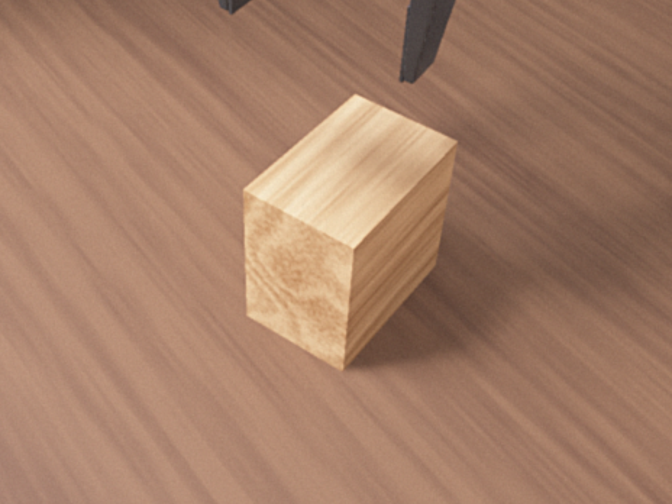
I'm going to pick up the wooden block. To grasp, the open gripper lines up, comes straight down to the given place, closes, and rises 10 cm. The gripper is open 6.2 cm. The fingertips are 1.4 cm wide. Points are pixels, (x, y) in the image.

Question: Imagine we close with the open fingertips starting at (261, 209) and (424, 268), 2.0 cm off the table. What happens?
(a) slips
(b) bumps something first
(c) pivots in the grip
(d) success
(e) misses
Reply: d
